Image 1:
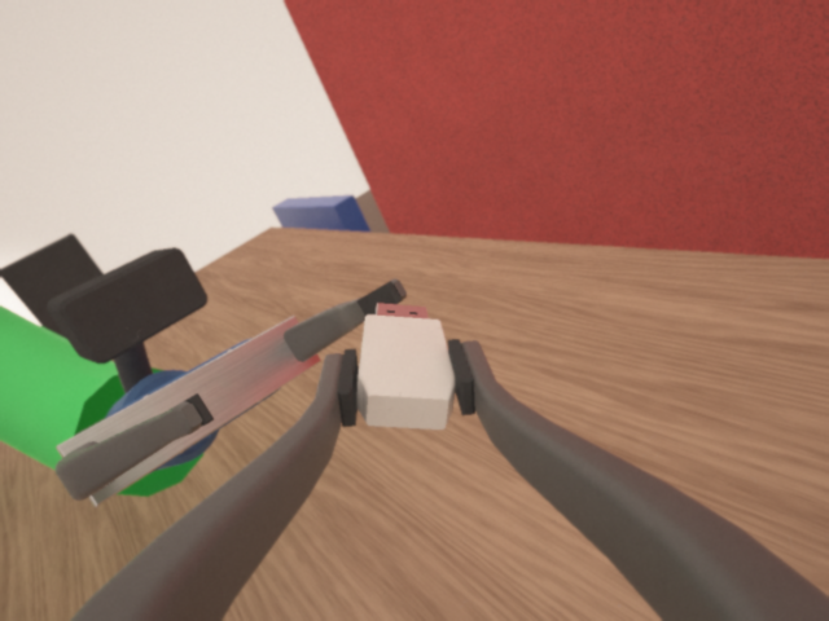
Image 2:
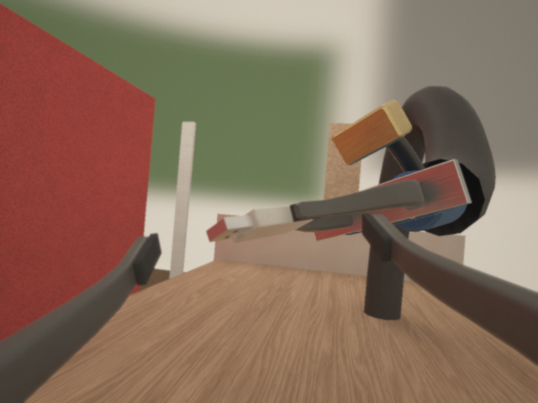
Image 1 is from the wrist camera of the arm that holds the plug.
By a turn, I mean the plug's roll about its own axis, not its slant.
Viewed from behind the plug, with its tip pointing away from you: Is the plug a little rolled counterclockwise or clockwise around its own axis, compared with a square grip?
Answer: Clockwise
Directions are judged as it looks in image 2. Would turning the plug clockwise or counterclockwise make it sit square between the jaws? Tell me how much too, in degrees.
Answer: Clockwise, 10°
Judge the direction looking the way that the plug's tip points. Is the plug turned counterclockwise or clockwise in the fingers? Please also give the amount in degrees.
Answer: Clockwise, 10°
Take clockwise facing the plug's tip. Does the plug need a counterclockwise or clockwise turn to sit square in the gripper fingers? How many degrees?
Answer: Clockwise, 10°
